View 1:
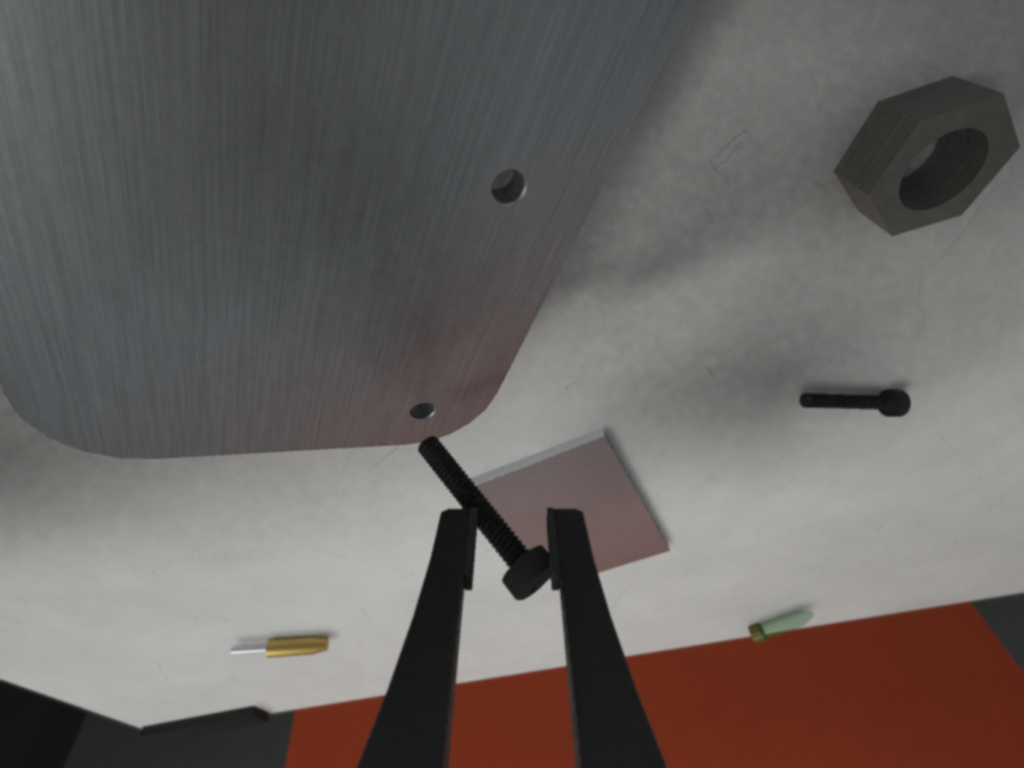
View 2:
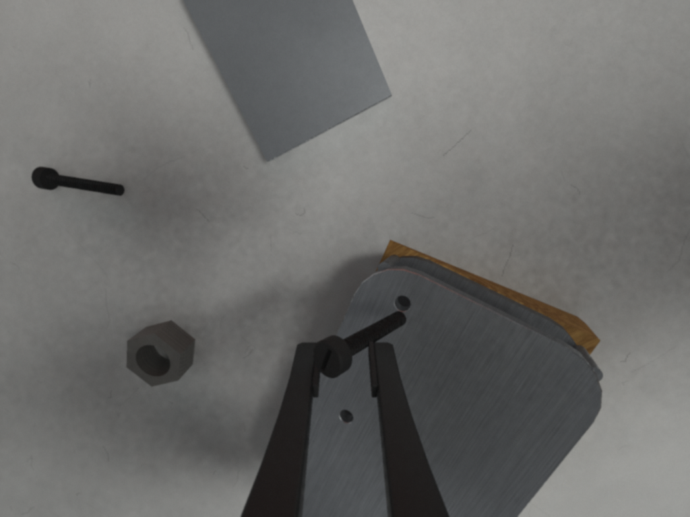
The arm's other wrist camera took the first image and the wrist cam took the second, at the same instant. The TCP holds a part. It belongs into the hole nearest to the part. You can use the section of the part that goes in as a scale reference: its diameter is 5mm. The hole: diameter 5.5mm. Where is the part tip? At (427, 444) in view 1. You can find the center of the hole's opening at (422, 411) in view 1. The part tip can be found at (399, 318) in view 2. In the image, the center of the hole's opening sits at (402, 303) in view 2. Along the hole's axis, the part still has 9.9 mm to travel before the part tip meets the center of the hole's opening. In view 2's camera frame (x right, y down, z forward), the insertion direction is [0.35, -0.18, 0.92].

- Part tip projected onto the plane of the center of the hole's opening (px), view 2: (405, 308)
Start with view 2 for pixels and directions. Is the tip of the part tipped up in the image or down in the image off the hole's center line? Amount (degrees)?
0.4° down
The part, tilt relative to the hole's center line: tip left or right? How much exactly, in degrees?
17.5° right
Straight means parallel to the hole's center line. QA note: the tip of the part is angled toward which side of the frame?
Right
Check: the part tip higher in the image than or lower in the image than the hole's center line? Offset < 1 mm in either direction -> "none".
Lower
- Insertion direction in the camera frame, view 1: [-0.35, -0.72, 0.60]
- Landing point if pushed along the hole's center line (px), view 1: (416, 408)
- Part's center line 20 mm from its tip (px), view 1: (483, 514)
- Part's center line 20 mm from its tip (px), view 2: (364, 338)
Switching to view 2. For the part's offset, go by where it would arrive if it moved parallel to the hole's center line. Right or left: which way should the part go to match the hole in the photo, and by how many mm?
Left, 1.2 mm
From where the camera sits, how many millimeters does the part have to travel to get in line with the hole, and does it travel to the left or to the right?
1.2 mm, to the left
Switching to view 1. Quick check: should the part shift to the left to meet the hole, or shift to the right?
It should shift to the right.
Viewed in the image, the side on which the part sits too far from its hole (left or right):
Left
